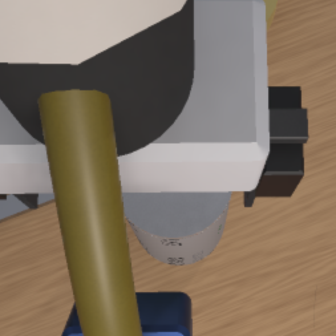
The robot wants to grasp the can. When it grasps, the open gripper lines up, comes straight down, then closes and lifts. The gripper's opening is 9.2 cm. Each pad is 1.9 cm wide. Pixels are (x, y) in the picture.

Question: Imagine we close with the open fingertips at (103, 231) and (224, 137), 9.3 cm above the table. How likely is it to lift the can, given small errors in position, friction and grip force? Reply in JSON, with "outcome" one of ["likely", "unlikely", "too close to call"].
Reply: {"outcome": "likely"}
